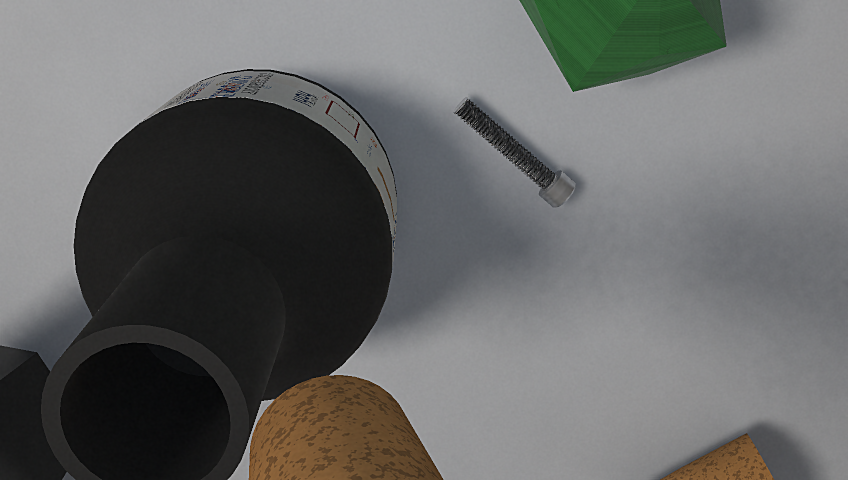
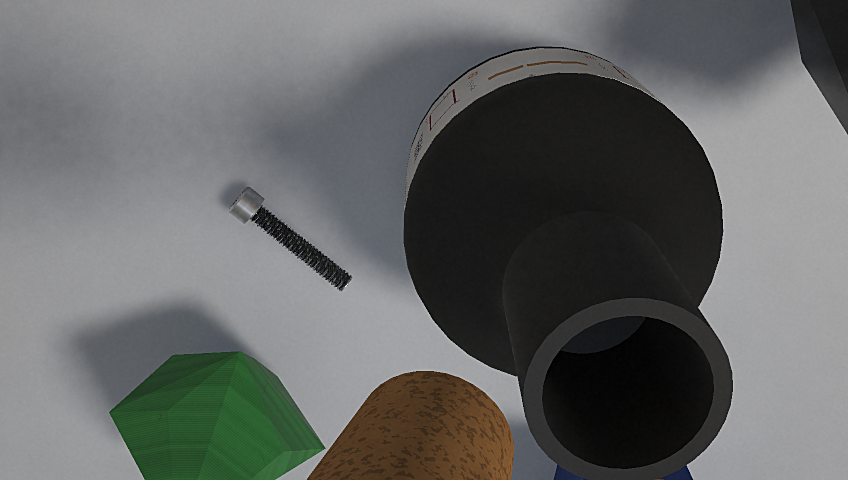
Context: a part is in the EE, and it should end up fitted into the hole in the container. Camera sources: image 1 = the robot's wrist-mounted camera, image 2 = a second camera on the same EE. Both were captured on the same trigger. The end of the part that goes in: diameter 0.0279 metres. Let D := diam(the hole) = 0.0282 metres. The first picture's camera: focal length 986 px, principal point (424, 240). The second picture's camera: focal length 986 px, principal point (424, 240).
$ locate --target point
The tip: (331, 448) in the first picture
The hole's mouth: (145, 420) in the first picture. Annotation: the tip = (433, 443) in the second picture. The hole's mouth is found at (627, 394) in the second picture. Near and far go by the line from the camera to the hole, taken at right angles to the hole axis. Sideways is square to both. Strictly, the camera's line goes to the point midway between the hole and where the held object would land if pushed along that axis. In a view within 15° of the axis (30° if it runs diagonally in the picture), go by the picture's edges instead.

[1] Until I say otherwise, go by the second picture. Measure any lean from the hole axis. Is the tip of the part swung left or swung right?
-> It's swung right.

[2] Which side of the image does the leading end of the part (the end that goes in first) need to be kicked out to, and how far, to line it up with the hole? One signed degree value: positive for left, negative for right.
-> 12.1°
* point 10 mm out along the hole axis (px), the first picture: (128, 451)
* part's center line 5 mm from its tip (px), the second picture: (426, 461)
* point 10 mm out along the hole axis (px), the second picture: (640, 425)
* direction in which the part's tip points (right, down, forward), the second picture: [0.21, -0.33, 0.92]
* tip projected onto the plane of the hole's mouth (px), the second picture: (432, 404)
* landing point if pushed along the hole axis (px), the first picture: (338, 410)

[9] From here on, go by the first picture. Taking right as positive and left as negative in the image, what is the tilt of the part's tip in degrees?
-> -11.5°

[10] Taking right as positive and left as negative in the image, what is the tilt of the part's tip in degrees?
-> -11.5°
